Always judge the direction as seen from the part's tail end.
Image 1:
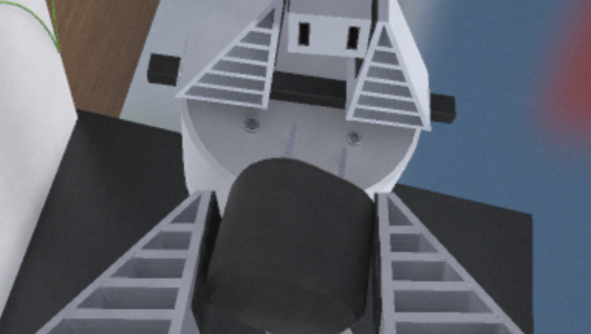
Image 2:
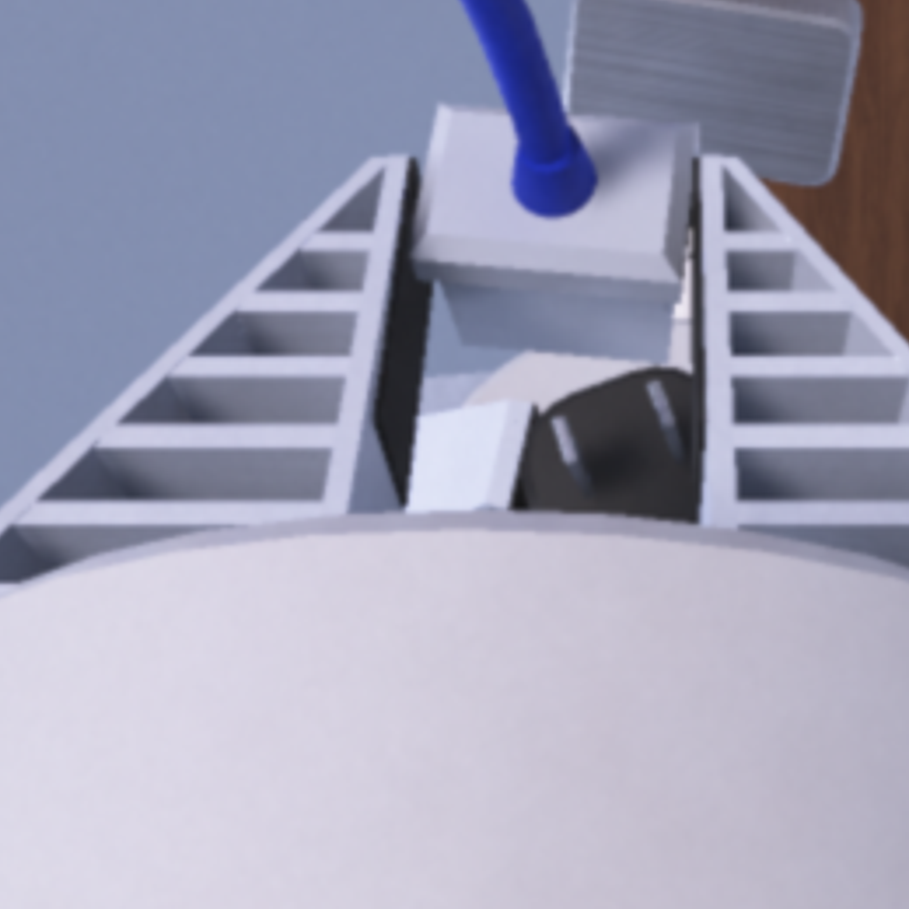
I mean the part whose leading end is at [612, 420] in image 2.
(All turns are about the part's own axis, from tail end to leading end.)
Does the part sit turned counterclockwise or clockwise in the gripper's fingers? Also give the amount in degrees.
Clockwise, 30°
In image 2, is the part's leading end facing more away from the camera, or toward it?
Toward
